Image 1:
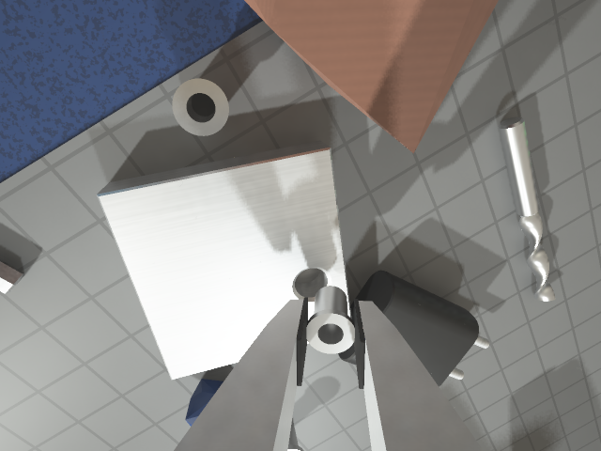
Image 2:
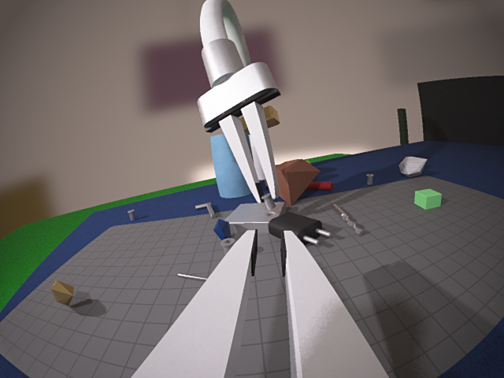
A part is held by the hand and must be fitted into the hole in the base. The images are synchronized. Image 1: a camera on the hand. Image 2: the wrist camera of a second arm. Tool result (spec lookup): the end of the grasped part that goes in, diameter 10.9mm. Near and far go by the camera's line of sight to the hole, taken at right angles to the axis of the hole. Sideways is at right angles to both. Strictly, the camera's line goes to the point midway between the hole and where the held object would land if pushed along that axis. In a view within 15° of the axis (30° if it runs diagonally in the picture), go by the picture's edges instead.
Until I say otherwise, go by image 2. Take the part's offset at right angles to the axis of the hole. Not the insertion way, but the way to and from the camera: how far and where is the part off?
3.0 mm too close to the camera
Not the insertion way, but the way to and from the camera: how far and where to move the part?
3.0 mm farther from the camera
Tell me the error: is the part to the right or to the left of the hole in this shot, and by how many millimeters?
To the right, 3.7 millimeters
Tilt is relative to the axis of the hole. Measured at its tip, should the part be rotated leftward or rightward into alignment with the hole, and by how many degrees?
Leftward, 14.8°
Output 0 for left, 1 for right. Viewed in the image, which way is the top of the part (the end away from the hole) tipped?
0
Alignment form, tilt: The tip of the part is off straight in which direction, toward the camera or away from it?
The tip is off straight by 6.2° toward the camera.
